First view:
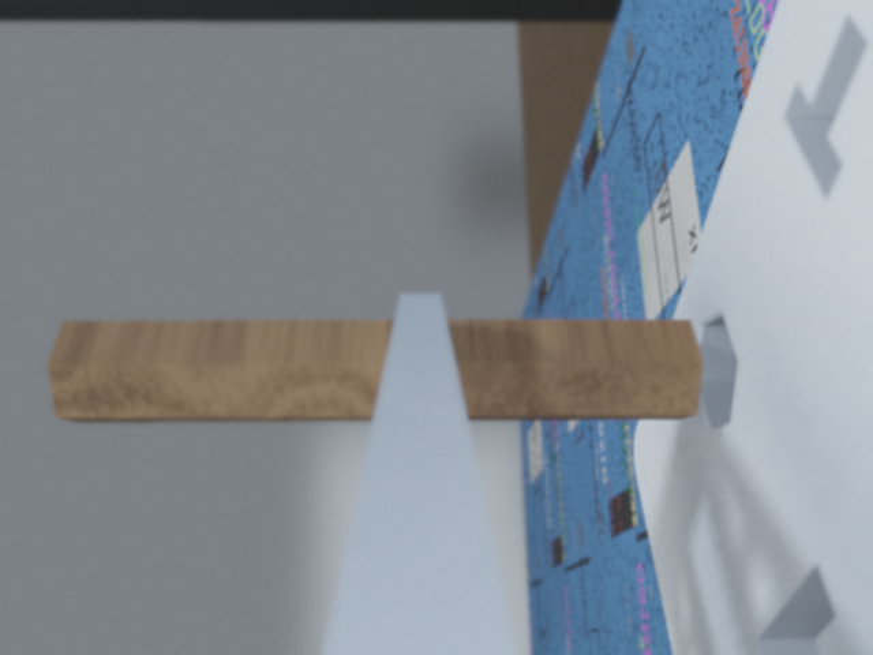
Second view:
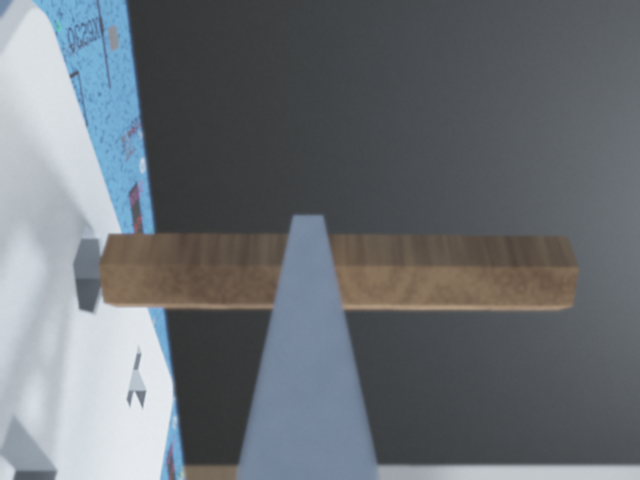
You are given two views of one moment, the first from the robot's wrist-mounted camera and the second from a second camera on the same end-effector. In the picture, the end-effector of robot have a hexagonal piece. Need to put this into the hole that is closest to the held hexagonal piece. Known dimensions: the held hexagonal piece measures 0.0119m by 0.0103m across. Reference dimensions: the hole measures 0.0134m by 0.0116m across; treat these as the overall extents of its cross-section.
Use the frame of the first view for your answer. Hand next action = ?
It's lined up and straight, so push it straight in.
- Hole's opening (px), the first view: [714, 371]
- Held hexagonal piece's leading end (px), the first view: [685, 370]
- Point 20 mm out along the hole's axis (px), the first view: [531, 372]
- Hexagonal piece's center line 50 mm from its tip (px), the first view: [227, 372]
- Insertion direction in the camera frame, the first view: [1.00, 0.00, 0.02]
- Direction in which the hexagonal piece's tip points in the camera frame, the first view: [1.00, 0.00, 0.02]
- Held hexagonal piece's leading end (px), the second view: [112, 271]
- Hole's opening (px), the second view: [90, 272]
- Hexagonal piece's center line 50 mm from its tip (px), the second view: [448, 273]
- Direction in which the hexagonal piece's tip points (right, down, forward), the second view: [-1.00, -0.01, -0.01]
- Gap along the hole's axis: 3.1 mm
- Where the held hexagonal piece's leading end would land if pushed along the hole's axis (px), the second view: [91, 271]
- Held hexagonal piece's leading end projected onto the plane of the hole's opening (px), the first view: [713, 370]
